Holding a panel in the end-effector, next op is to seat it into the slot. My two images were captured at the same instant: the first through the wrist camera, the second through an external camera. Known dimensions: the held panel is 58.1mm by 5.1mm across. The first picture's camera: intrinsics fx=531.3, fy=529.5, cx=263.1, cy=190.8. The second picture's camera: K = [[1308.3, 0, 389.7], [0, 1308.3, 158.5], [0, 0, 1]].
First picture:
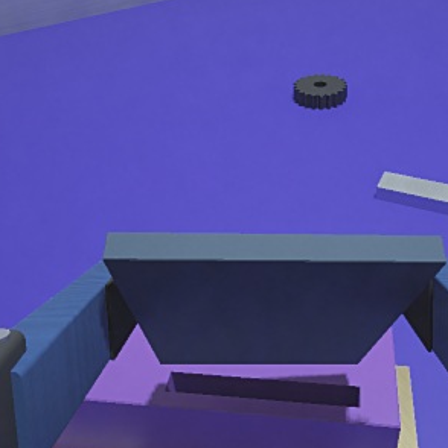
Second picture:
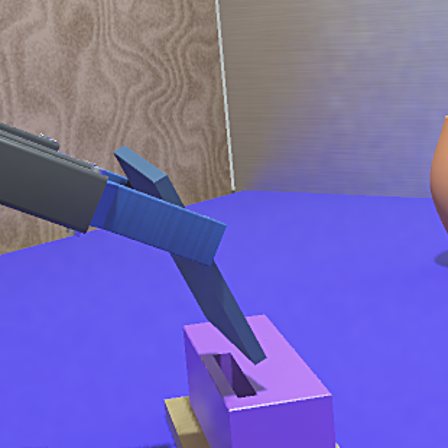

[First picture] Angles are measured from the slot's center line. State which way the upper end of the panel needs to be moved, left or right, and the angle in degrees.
Left, 3 degrees
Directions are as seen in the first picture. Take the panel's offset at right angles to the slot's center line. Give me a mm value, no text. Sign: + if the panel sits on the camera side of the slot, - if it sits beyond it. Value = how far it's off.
-1.7
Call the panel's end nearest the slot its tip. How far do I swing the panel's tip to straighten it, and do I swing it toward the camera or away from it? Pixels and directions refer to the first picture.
24°, toward the camera
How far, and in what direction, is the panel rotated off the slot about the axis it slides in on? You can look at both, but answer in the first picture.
8 degrees counterclockwise
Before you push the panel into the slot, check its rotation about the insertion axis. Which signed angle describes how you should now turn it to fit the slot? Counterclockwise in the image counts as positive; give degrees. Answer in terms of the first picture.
-8°
